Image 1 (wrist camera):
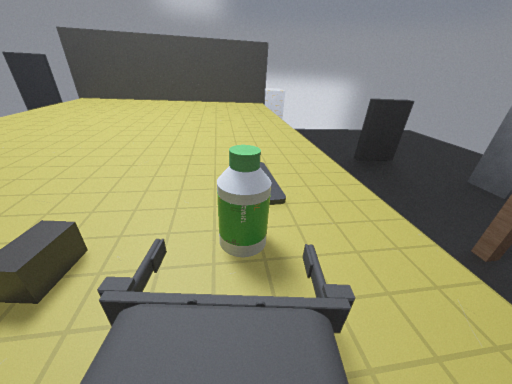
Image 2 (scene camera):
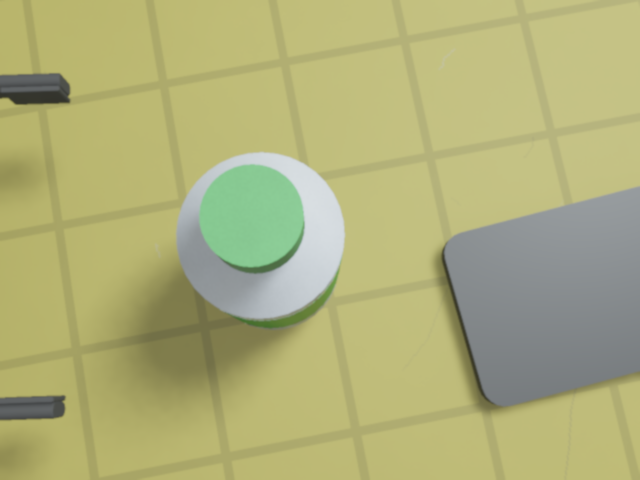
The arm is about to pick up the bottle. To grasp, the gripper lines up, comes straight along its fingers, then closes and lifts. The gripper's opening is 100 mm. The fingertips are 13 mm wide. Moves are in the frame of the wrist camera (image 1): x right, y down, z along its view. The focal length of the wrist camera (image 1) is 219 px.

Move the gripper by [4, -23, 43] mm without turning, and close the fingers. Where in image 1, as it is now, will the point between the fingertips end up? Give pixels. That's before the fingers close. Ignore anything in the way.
[244, 211]

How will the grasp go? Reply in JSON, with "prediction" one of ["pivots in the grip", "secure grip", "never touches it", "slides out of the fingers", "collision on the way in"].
{"prediction": "slides out of the fingers"}
